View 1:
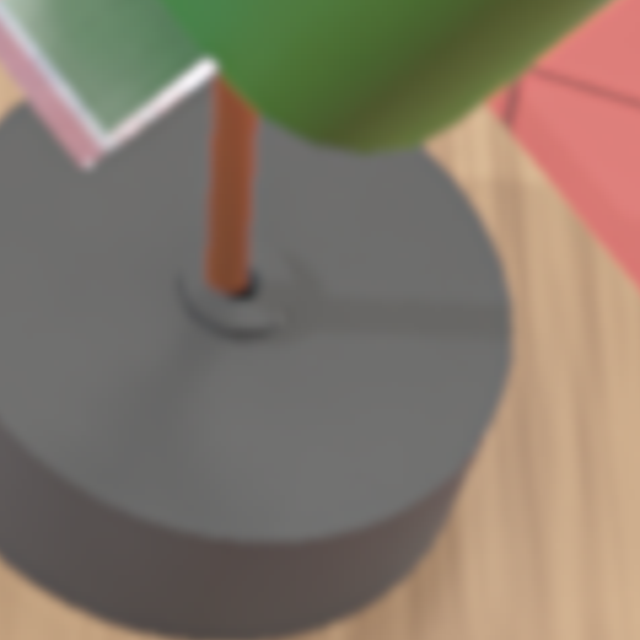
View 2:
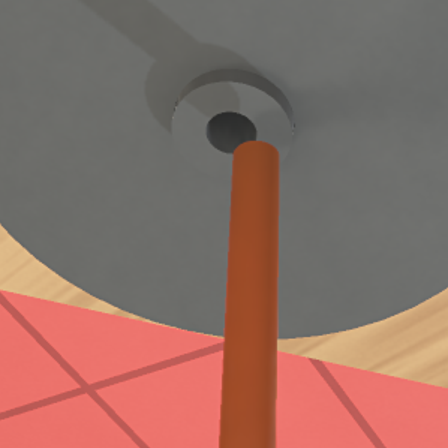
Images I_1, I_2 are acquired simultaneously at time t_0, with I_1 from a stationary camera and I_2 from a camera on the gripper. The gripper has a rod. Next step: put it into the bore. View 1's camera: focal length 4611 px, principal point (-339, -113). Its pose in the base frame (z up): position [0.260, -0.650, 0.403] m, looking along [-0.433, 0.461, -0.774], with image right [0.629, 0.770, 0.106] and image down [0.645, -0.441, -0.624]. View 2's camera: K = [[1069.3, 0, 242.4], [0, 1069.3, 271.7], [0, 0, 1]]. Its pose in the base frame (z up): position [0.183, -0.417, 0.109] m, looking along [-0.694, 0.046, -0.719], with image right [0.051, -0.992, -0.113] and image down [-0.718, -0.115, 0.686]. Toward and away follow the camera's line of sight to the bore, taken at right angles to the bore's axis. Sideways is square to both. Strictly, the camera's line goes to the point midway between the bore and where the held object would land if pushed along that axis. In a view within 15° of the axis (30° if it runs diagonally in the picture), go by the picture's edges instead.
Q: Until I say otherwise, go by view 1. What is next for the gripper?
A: Tilt the rod's tail end 10° right, pivoting on its tip. Shift the rod 1.3 mm right and 2.3 mm away from the camera. Then push it straight in.
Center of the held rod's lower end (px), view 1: (226, 276)
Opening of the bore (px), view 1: (238, 281)
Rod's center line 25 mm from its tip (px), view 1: (234, 116)
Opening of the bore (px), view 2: (231, 133)
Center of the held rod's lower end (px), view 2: (256, 157)
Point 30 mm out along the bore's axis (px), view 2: (182, 374)
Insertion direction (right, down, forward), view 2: [0.11, -0.69, 0.72]
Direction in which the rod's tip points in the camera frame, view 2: [0.03, -0.79, 0.61]
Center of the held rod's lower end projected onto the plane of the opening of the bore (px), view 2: (259, 136)
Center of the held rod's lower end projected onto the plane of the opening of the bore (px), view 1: (219, 294)

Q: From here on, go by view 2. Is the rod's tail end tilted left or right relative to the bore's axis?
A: Right

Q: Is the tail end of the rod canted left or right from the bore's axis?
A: Right
